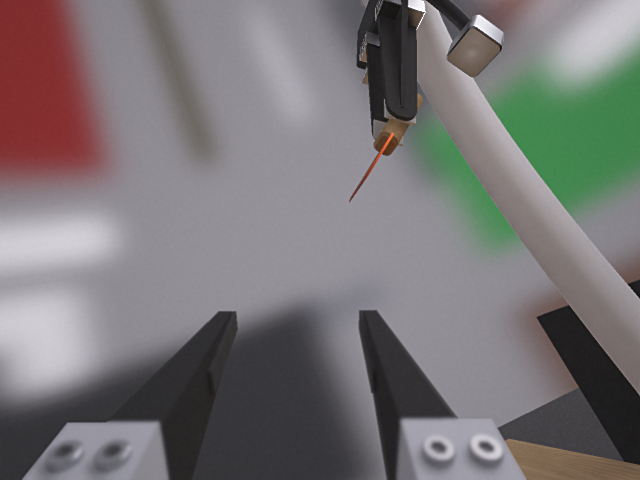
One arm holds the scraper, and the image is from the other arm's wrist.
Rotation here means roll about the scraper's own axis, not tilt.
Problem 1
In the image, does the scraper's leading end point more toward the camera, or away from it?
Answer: Toward
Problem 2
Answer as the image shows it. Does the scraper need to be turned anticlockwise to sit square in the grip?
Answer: Yes
